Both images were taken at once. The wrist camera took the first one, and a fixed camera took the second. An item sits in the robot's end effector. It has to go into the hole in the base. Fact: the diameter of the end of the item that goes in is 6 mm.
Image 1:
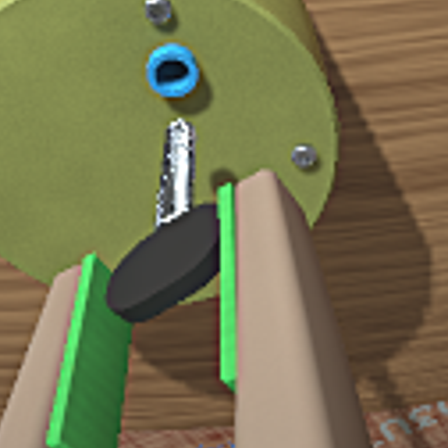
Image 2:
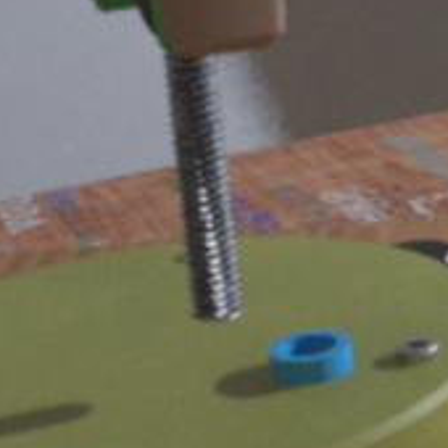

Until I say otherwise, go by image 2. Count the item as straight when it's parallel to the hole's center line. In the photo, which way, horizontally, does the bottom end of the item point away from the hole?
Left
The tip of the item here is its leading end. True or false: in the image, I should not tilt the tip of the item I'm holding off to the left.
True
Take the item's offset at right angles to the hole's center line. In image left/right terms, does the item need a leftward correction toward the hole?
No
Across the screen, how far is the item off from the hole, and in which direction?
9.9 mm to the left
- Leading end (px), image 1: [181, 133]
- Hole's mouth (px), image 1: [172, 74]
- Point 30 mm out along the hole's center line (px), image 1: [164, 167]
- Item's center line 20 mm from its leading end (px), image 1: [176, 191]
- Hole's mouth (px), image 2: [308, 345]
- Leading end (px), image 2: [216, 315]
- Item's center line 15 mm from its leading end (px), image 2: [203, 190]
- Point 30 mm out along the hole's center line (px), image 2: [270, 95]
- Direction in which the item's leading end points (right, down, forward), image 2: [0.01, 0.92, 0.39]
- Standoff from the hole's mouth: 5.0 mm
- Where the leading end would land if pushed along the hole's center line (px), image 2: [223, 354]
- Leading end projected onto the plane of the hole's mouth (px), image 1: [181, 119]
